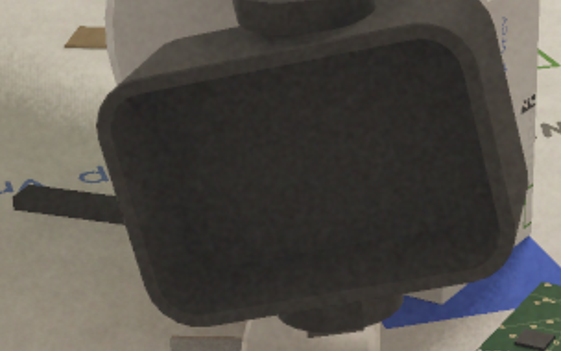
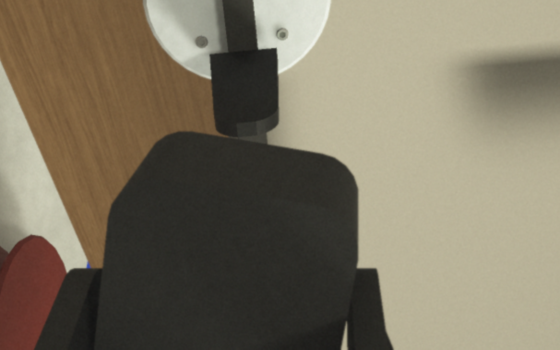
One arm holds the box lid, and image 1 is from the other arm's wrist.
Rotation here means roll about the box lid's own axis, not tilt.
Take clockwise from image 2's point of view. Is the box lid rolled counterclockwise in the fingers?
no
